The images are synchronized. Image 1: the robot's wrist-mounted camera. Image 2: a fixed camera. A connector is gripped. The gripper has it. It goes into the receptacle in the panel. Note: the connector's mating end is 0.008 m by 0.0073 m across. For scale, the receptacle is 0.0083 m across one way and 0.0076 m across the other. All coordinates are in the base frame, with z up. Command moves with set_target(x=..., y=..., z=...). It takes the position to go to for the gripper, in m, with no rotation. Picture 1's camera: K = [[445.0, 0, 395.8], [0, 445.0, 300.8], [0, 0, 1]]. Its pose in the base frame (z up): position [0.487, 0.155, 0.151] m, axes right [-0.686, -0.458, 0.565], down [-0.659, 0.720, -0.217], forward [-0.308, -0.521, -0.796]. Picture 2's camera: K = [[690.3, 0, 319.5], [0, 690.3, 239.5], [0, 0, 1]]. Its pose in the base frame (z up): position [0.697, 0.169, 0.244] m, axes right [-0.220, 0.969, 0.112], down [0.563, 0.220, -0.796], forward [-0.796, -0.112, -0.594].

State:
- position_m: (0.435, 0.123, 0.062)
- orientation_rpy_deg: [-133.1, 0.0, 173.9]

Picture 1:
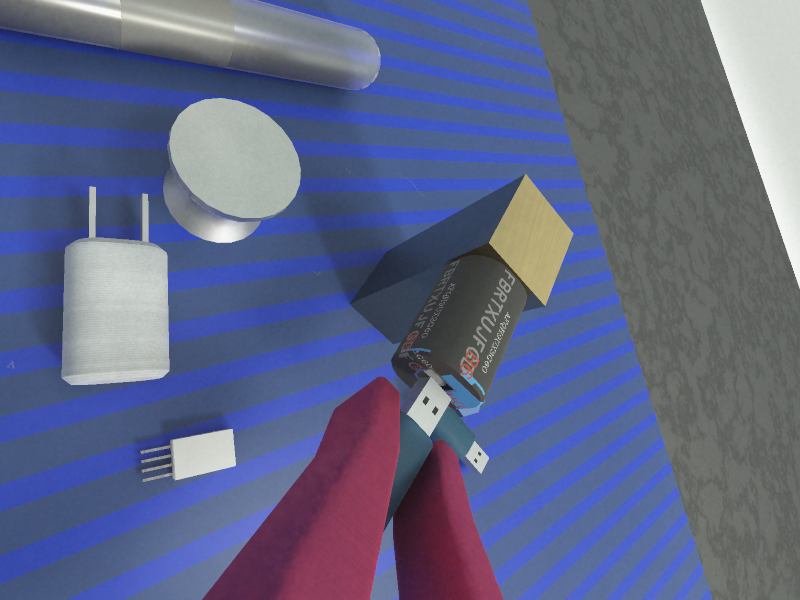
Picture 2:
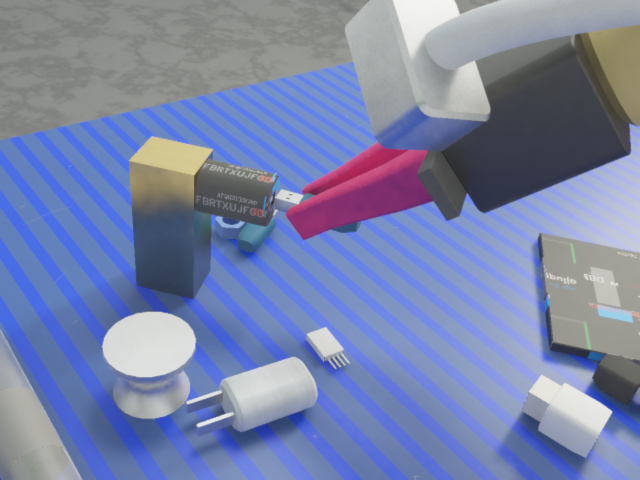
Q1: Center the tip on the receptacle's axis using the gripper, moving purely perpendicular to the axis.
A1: set_target(x=0.435, y=0.123, z=0.061)
